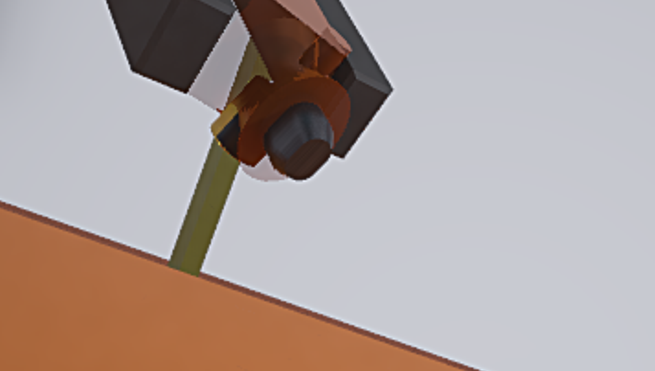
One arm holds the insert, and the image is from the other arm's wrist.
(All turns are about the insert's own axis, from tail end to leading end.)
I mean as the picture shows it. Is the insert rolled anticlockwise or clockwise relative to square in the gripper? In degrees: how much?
Clockwise, 10.0°
